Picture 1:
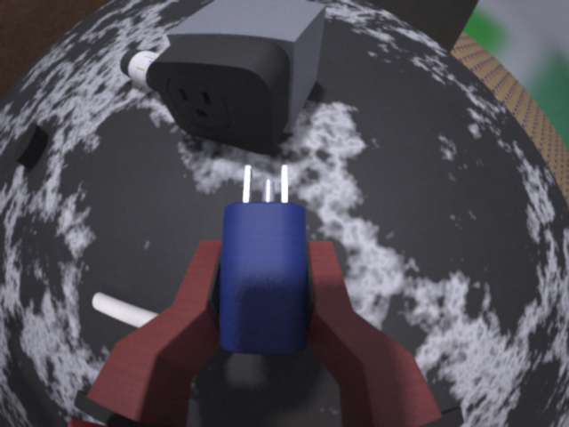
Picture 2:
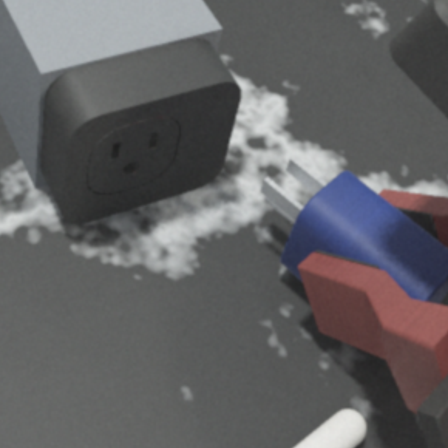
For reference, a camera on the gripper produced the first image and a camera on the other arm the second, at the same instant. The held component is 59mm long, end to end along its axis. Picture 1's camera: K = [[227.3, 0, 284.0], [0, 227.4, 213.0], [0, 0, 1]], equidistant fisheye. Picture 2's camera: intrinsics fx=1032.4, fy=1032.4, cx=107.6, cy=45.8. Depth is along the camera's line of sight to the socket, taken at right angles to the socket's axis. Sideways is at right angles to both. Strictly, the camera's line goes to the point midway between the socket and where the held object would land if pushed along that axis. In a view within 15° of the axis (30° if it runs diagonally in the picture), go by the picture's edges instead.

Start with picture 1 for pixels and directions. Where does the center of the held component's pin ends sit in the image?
(267, 175)
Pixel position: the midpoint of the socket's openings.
(198, 105)
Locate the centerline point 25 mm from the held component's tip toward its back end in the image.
(266, 240)
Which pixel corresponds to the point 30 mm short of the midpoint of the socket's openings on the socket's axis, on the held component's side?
(160, 160)
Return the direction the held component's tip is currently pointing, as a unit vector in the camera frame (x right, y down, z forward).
[0.00, -0.96, 0.28]
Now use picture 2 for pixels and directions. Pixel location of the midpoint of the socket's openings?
(133, 156)
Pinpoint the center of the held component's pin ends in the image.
(272, 183)
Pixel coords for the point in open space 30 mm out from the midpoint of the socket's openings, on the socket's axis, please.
(176, 232)
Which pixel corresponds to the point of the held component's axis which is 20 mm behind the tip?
(321, 223)
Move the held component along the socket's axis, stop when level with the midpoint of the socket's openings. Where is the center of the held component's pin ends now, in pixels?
(244, 139)
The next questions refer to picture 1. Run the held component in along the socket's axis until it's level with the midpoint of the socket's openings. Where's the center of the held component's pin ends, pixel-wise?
(285, 137)
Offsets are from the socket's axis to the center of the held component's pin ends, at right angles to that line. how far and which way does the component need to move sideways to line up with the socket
39.7 mm left
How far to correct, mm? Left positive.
39.7 mm
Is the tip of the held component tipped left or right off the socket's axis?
left
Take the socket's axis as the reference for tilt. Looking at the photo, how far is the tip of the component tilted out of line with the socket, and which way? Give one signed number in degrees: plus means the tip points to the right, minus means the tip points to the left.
-19°
